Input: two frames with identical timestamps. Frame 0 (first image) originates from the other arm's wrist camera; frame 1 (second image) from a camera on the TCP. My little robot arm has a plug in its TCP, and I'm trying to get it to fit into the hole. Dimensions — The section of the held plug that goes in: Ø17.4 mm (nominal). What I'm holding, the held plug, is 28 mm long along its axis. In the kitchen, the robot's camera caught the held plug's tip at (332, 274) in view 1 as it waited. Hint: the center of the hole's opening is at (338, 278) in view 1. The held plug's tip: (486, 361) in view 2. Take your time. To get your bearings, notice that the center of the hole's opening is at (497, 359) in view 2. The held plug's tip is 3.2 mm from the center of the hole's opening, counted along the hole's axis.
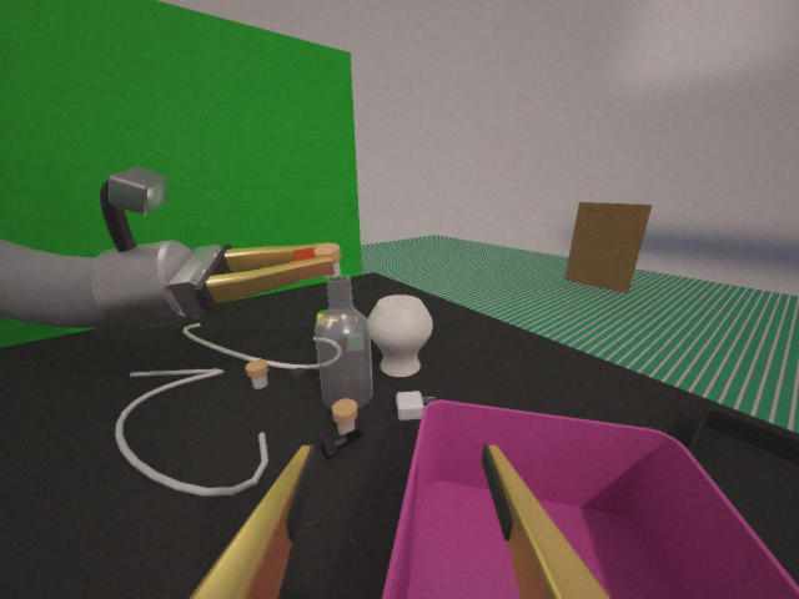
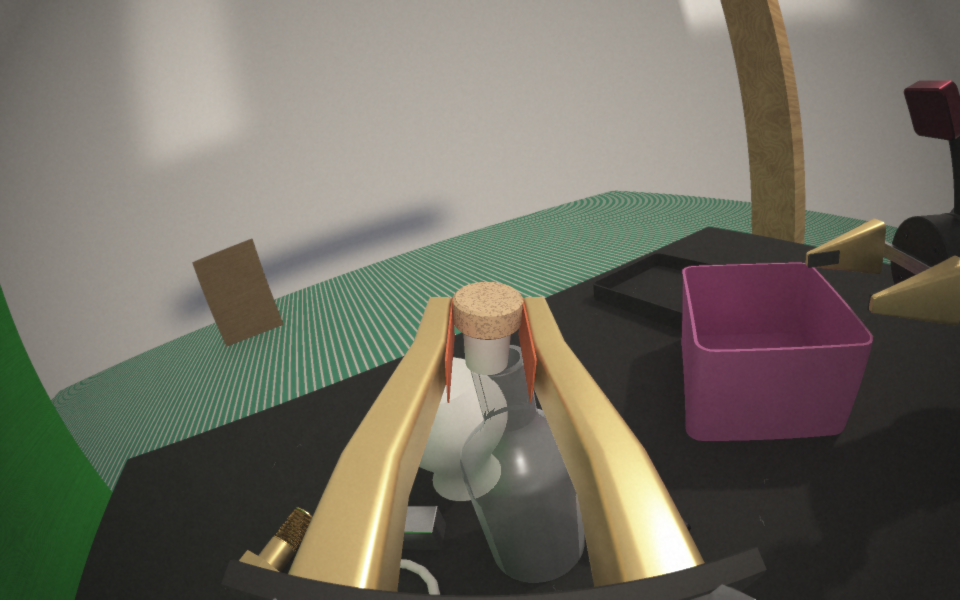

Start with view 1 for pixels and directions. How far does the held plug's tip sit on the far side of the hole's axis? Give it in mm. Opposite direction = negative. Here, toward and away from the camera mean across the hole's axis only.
4.1
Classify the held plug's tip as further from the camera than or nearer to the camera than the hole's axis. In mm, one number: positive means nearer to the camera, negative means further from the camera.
-4.1
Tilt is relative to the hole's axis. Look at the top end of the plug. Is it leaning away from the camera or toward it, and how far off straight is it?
Toward the camera, 12 degrees
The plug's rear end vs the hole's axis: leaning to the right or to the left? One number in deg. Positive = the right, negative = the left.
-7
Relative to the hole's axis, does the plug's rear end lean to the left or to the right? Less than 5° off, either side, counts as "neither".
left
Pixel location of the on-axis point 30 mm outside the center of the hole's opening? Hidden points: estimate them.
(336, 248)
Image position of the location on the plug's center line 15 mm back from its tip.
(329, 260)
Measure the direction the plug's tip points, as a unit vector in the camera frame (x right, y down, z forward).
[0.08, 0.83, 0.56]
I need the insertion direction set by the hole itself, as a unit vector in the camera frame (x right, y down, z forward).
[0.01, 0.94, 0.35]
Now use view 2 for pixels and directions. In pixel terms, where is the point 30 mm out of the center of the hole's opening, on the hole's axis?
(482, 290)
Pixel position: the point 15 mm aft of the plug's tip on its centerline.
(487, 328)
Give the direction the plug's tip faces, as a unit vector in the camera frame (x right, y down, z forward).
[0.00, 0.88, 0.47]
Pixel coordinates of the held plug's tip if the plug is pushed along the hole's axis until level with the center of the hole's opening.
(488, 368)
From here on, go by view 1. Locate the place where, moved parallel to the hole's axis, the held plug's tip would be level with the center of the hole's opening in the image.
(332, 277)
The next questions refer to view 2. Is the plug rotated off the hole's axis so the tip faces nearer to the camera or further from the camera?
further
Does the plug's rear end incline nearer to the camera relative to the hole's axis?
yes
